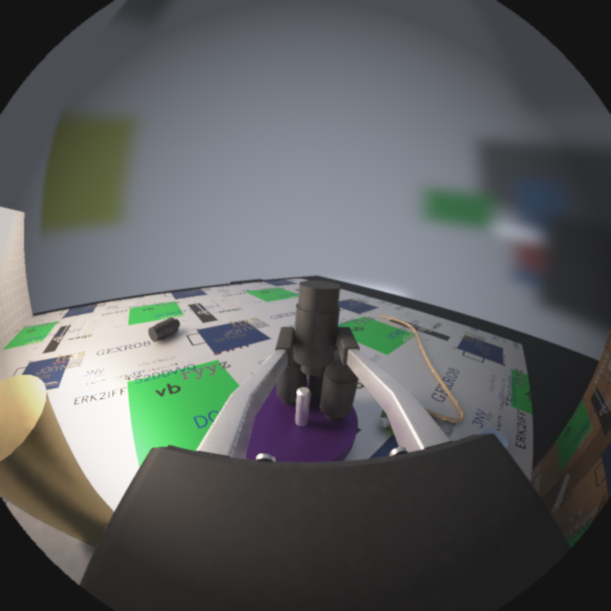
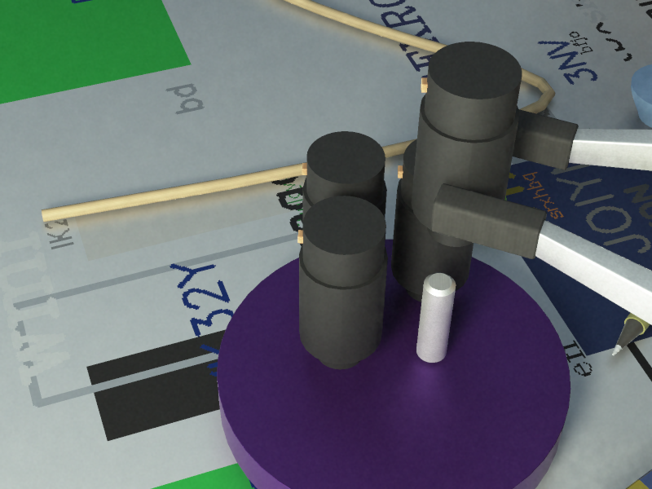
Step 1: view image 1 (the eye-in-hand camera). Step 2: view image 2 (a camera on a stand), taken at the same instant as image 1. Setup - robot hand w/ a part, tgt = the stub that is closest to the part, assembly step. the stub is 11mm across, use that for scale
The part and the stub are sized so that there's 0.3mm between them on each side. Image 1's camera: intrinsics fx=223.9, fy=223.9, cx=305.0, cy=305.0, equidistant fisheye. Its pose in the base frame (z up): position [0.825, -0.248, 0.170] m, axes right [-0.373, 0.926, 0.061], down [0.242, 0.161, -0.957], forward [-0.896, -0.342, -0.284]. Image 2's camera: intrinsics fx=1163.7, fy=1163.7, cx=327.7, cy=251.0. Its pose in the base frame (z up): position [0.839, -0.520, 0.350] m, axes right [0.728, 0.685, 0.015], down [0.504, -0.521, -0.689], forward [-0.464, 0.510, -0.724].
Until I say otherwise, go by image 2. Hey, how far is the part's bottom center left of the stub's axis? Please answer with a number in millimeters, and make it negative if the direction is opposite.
-2.3

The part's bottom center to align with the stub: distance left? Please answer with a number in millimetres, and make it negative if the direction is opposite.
2.3

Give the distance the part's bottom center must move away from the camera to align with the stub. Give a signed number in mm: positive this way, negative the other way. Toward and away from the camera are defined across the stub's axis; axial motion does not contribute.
-4.9

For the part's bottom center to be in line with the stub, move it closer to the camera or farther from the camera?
closer

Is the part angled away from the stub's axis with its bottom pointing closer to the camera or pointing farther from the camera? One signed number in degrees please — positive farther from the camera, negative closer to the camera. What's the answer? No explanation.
0.0
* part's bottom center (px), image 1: (312, 369)
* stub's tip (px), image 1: (304, 390)
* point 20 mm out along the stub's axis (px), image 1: (305, 370)
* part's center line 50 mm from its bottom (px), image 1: (318, 306)
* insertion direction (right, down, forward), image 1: [-0.06, 0.96, 0.28]
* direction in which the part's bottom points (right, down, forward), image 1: [-0.06, 0.96, 0.28]
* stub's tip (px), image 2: (440, 281)
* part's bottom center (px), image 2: (454, 228)
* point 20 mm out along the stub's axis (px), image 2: (445, 240)
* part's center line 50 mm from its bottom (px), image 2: (469, 110)
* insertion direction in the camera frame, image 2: [-0.02, 0.69, 0.72]
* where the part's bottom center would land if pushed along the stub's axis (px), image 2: (448, 272)
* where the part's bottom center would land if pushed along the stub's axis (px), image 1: (310, 391)

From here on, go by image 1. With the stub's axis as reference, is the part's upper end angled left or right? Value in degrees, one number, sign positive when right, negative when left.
0.0

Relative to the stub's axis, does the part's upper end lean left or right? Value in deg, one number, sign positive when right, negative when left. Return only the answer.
0.0
